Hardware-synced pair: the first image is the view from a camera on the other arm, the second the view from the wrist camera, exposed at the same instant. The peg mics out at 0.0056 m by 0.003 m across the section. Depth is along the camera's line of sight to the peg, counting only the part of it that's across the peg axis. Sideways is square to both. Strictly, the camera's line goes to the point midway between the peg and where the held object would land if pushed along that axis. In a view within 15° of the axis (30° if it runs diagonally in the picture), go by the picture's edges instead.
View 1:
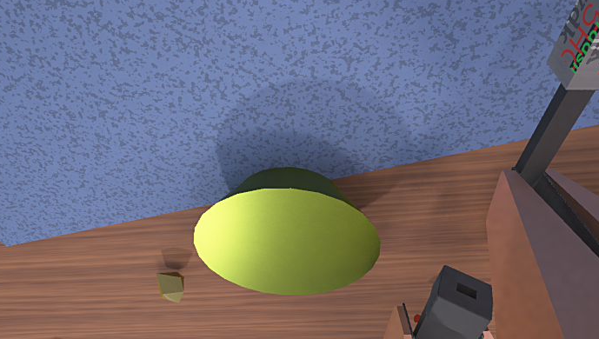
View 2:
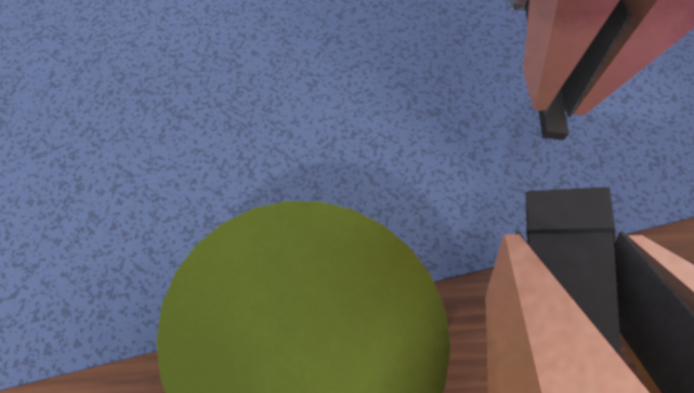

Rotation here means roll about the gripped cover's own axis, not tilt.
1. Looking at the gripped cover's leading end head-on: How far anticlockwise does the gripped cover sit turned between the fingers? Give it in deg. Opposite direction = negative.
-24
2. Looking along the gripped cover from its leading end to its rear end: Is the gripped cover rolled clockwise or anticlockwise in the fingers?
clockwise
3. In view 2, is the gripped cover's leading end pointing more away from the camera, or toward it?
away
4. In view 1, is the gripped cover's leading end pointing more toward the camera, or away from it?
toward
